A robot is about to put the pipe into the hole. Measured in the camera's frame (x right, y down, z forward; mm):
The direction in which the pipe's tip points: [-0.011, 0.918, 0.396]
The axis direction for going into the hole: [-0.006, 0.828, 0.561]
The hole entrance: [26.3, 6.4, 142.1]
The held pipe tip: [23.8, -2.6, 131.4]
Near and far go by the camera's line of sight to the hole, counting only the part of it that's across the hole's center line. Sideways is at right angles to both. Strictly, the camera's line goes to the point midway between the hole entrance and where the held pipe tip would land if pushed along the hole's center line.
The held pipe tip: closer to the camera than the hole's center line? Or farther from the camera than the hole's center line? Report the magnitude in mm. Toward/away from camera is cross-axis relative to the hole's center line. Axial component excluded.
4 mm closer

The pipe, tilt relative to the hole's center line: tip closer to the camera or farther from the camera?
Closer

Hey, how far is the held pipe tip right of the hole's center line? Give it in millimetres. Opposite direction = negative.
-2
